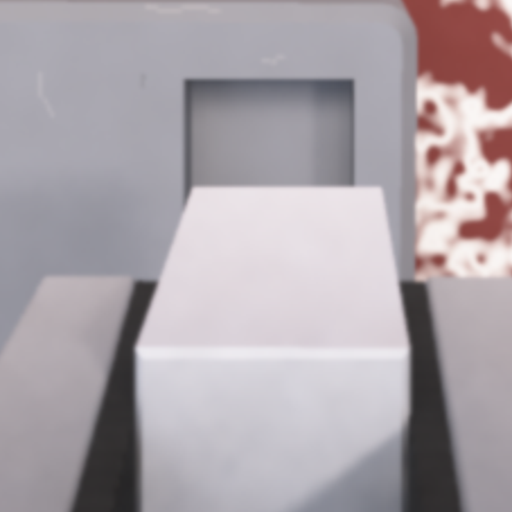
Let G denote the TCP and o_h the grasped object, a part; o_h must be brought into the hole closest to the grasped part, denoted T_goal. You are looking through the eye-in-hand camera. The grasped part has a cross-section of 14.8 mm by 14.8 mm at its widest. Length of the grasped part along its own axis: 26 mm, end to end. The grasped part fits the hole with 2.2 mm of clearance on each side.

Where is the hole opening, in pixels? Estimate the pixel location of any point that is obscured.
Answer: (268,162)

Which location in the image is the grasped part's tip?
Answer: (287,276)

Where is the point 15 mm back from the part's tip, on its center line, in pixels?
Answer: (279,375)

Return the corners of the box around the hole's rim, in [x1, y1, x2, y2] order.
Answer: [183, 78, 354, 246]

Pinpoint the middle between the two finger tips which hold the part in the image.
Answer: (281,383)

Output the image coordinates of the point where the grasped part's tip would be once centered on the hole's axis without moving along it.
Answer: (247,300)

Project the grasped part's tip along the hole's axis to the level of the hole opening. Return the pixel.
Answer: (296,146)

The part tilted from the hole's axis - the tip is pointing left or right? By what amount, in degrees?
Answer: 0°

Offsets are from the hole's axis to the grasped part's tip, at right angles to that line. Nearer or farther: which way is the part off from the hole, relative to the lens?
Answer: Nearer

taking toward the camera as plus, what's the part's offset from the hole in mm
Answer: +2.2 mm
